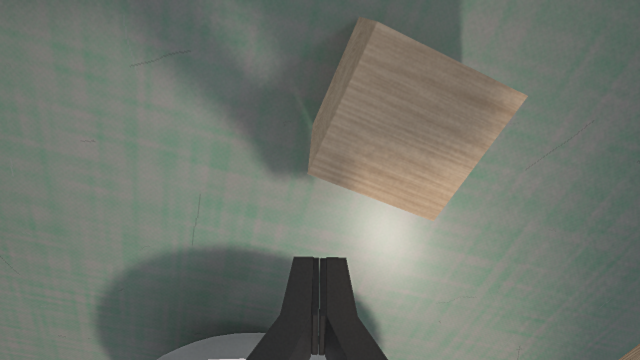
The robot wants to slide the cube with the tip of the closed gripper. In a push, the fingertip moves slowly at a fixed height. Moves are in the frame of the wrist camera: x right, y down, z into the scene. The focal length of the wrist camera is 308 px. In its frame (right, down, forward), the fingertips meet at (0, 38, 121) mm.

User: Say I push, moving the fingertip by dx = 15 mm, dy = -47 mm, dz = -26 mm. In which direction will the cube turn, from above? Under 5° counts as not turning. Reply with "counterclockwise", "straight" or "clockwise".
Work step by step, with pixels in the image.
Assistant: The push goes from (319, 277) to (367, 152).
In the image, it goes mostly up.
The center of mass is at (394, 113). Projected to the push's height, it's at (406, 131).
The push's line passes left of the center of mass.
Pushing up, left of the center of mass, turns it clockwise.
Answer: clockwise
